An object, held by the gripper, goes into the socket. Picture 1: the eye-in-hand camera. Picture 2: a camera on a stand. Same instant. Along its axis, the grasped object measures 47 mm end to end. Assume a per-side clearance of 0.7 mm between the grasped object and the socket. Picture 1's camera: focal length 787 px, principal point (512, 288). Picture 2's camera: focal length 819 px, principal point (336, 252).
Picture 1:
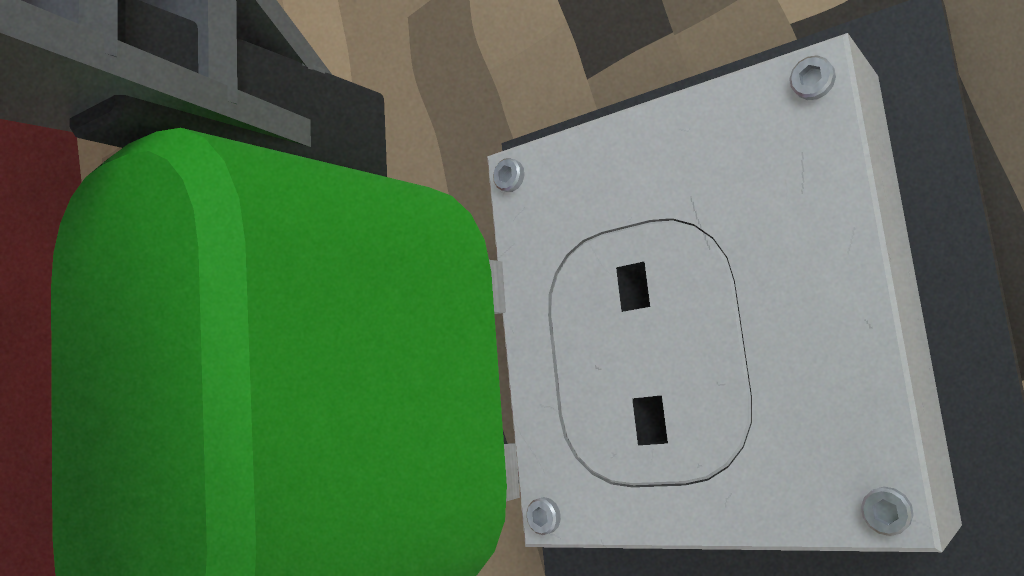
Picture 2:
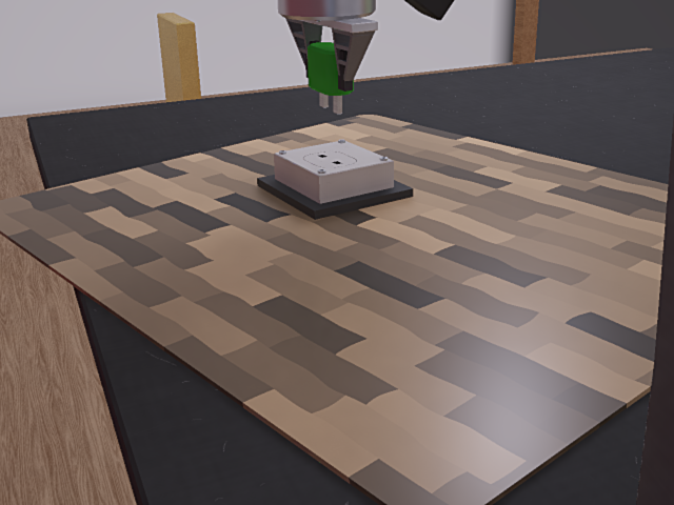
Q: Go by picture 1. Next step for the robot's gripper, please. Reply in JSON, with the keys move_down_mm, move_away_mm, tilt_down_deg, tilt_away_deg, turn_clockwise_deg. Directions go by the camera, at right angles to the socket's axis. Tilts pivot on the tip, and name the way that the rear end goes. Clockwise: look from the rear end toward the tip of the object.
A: {"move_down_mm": -3.5, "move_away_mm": 0.5, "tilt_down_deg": -1, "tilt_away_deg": 1, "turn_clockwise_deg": -3}
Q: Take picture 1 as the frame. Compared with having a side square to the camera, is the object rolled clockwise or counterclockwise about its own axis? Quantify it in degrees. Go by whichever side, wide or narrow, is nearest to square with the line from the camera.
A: Counterclockwise, 1°
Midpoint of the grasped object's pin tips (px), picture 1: (499, 378)
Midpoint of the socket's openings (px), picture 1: (641, 352)
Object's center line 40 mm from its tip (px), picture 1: (208, 397)
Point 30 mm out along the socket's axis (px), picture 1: (539, 350)
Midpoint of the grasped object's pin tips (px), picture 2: (330, 110)
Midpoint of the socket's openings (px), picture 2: (329, 159)
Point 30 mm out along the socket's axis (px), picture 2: (328, 121)
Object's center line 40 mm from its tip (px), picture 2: (330, 56)
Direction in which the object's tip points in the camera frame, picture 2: [0.00, 0.91, 0.41]
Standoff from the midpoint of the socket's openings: 39.5 mm
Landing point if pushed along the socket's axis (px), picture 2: (332, 160)
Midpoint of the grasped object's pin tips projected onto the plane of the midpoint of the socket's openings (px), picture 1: (644, 374)
